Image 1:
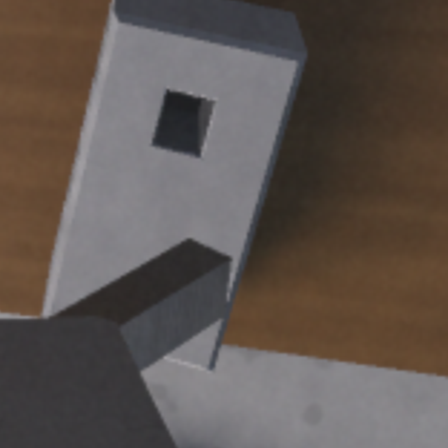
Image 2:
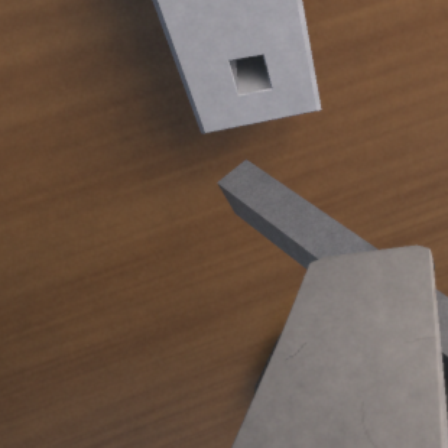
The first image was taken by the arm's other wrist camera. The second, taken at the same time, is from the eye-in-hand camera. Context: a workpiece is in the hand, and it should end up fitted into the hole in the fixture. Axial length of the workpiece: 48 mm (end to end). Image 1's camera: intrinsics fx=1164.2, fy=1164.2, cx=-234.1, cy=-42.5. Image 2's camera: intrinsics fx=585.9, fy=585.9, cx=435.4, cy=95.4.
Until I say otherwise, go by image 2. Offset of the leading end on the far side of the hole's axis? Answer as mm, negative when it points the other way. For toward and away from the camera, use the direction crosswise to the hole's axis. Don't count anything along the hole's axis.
-3.5
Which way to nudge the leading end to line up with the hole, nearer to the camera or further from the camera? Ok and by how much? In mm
further, 3.5 mm
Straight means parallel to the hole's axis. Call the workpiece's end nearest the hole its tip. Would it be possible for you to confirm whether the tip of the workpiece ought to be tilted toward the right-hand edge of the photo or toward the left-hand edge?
It ought to be tilted toward the right-hand edge.
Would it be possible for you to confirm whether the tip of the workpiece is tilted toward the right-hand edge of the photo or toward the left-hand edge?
It is tilted toward the left-hand edge.
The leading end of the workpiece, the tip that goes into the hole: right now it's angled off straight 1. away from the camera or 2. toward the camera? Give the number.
1
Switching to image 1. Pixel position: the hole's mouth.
(184, 123)
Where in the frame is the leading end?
(209, 275)
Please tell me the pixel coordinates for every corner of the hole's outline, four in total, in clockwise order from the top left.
(167, 89), (215, 101), (200, 156), (153, 145)
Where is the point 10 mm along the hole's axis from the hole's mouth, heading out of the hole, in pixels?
(185, 153)
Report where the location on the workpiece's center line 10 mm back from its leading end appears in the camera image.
(159, 305)
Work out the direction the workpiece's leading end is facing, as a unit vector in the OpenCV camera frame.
[0.79, -0.18, 0.59]
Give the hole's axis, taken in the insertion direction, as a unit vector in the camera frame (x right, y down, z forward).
[0.31, -0.27, 0.91]
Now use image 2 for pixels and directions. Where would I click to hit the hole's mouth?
(250, 75)
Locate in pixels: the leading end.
(238, 185)
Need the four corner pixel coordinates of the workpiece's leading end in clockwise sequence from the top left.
(219, 181), (242, 162), (256, 189), (234, 208)
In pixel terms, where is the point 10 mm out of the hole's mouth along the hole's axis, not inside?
(254, 106)
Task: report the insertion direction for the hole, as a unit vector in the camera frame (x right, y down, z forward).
[-0.30, -0.62, 0.73]
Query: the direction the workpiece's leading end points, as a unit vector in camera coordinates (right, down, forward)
[-0.77, -0.35, 0.53]
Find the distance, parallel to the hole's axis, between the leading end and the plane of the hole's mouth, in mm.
33.8 mm
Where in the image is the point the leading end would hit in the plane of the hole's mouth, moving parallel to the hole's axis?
(230, 63)
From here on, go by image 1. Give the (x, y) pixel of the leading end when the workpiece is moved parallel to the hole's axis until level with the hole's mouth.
(200, 153)
